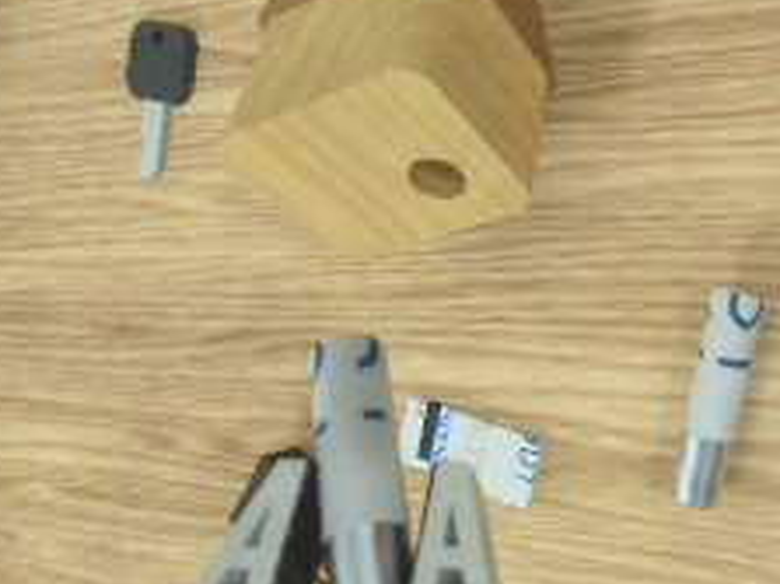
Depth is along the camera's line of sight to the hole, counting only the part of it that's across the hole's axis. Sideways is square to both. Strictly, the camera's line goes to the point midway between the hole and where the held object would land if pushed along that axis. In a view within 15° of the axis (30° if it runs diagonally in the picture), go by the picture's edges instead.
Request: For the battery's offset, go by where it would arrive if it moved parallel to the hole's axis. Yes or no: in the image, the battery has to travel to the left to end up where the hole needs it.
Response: No
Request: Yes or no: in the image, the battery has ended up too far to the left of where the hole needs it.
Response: Yes
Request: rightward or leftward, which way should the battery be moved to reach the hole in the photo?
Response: rightward
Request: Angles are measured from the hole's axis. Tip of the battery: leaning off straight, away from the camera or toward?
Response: Away
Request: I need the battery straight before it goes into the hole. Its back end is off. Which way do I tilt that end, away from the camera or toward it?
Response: Away from the camera.
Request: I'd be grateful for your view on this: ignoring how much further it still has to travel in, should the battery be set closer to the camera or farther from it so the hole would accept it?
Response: farther
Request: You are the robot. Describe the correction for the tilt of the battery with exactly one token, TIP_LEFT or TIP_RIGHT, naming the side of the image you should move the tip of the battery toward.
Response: TIP_RIGHT
